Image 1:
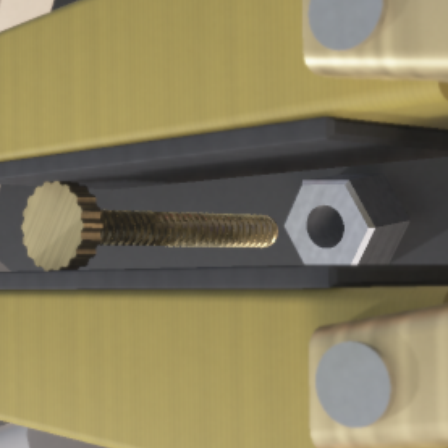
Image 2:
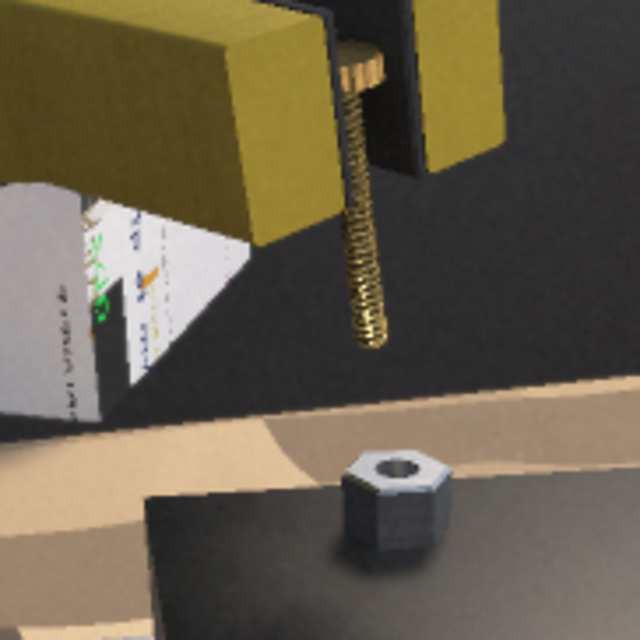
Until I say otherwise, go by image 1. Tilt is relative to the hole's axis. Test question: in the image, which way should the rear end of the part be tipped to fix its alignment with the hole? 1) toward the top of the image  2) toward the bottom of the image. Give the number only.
2

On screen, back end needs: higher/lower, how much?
Lower, 8.0°

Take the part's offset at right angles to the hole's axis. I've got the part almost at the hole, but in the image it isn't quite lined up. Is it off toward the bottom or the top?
top

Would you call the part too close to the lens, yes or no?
Yes

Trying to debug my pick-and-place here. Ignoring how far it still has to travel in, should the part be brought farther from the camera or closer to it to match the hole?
Farther

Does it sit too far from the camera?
No.
